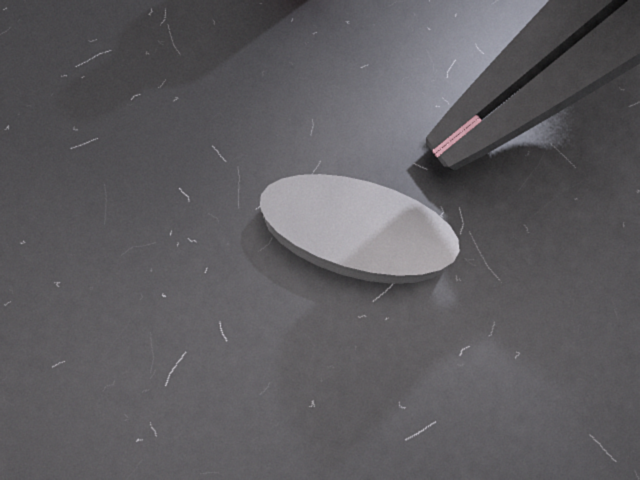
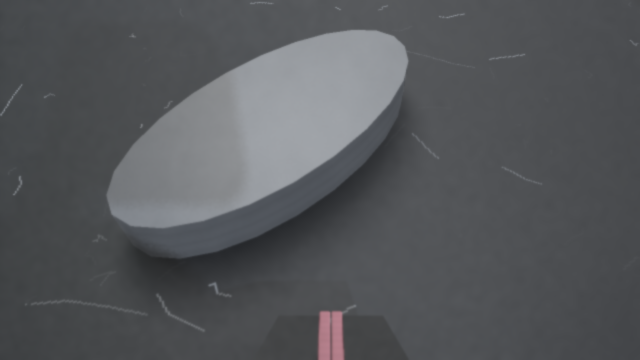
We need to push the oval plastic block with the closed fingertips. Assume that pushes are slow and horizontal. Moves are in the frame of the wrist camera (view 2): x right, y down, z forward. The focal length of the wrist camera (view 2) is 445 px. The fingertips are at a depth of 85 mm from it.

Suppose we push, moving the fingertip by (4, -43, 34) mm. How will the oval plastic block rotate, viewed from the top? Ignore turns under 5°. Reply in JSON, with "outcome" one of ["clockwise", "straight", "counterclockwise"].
{"outcome": "counterclockwise"}
